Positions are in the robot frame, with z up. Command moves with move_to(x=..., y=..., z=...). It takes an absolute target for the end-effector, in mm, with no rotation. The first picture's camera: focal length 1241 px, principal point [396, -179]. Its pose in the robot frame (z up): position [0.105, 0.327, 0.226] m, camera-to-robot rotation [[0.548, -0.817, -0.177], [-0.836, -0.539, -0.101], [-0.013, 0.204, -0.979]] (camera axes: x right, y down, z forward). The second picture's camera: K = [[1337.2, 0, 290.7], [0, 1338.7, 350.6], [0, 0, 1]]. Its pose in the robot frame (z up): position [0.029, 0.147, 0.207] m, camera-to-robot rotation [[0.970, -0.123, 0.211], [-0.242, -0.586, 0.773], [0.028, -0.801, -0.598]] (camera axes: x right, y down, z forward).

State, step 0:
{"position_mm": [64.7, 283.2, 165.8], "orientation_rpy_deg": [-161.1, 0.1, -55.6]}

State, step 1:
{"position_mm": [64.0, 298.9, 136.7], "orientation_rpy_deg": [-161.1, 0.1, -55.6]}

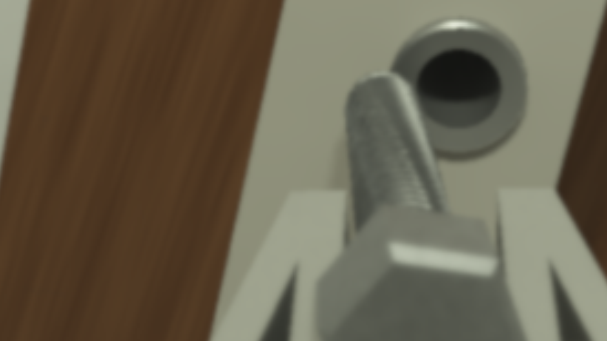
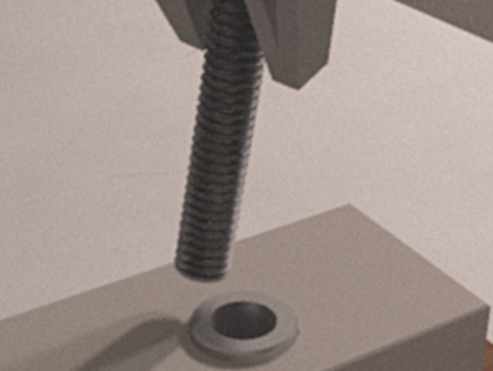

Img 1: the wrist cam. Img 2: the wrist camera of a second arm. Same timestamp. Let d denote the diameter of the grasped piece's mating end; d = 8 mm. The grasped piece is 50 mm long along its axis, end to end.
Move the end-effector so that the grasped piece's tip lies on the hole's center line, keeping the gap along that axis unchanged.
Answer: move_to(x=68.5, y=292.1, z=136.7)
